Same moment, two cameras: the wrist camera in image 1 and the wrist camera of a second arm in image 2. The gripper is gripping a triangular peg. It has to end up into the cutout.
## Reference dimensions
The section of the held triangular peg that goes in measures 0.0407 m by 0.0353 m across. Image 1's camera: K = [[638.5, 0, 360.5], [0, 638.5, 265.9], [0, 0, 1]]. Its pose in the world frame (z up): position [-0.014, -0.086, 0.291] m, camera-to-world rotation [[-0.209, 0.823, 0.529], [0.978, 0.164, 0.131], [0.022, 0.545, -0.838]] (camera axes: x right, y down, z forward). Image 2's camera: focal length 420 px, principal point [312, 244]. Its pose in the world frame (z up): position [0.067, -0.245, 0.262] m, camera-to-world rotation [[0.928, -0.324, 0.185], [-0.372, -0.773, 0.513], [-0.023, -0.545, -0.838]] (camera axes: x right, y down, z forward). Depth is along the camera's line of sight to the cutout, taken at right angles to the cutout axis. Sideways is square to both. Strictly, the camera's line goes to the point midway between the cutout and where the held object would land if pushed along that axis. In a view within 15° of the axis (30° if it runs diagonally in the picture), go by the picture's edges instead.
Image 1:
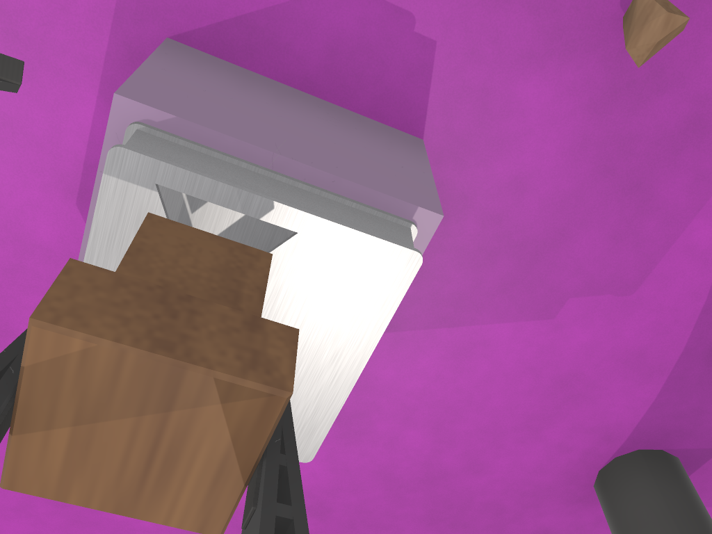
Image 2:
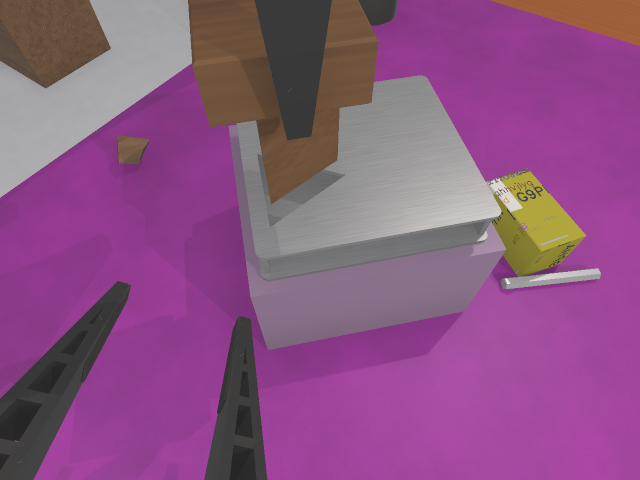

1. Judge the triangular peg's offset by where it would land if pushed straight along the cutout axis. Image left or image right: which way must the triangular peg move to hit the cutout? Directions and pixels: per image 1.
Image right
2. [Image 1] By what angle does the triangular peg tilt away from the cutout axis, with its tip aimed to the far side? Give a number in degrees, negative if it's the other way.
0
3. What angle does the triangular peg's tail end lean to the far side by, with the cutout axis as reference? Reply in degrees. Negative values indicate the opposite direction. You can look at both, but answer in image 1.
0
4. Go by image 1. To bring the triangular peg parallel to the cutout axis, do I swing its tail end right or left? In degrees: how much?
0°
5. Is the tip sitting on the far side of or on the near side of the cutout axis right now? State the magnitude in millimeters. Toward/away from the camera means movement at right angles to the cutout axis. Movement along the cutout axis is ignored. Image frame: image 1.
0.2 mm to the near side
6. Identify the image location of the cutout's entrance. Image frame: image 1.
[216, 242]
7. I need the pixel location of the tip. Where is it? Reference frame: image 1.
[202, 261]
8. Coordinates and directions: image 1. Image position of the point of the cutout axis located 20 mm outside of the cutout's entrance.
[206, 274]
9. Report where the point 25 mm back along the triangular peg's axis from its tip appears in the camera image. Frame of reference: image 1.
[186, 306]
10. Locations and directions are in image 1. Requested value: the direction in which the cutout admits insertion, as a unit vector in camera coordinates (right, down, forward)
[-0.02, -0.54, 0.84]
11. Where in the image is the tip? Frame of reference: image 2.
[289, 168]
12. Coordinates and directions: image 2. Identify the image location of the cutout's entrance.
[290, 183]
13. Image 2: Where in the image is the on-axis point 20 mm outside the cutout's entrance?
[288, 155]
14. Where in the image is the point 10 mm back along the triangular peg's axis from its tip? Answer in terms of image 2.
[288, 153]
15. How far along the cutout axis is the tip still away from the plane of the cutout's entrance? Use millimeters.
13.6 mm
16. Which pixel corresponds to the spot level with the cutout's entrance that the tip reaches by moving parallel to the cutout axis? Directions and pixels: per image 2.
[291, 187]
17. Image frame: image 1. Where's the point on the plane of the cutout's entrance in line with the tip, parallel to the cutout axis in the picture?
[209, 239]
